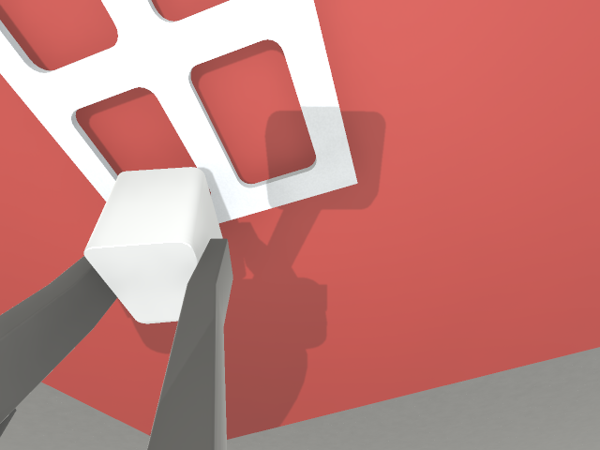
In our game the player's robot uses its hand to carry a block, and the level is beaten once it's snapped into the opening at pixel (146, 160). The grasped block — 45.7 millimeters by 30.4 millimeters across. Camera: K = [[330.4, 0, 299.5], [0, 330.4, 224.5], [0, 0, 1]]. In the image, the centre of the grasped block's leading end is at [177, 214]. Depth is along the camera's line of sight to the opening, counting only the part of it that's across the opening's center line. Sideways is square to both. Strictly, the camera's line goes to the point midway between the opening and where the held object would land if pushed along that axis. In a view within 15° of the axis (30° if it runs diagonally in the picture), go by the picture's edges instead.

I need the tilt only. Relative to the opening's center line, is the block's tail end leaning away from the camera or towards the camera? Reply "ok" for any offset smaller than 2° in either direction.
away
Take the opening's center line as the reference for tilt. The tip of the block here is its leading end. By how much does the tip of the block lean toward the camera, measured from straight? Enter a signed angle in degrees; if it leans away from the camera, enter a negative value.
6°
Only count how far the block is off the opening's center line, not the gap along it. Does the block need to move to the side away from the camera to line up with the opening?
No
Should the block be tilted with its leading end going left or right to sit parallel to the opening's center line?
right
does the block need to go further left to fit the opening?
yes
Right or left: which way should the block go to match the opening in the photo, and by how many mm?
Left, 19 mm
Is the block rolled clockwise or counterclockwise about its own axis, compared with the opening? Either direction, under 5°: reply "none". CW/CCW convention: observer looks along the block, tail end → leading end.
clockwise
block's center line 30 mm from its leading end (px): [162, 277]
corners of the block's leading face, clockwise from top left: [114, 171], [202, 165], [225, 247], [157, 253]
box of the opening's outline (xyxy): [64, 82, 215, 220]
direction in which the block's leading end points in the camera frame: [-0.09, -0.73, 0.68]
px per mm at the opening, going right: 3.0
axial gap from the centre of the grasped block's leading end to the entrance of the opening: 6 mm
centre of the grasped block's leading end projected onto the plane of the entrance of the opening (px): [180, 206]
